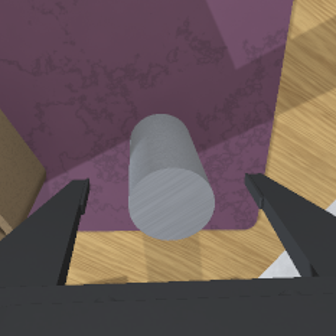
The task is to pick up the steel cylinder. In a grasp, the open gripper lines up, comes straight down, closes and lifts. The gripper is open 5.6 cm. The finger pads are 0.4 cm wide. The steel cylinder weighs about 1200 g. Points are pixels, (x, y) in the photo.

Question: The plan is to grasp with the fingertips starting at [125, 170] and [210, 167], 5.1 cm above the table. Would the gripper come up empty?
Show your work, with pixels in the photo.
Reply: Way in: clear.
The fingers overlap it by 3.5 cm from their tips.
Width at the pads: 4.8 cm
Once gripped, the pads press on it about 5° from head-on.
Weight: about 1200 g
Center of mass: [164, 168], 0.4 cm horizontally from the middle of where it's gripped
The pads can hold that.
Answer: No.
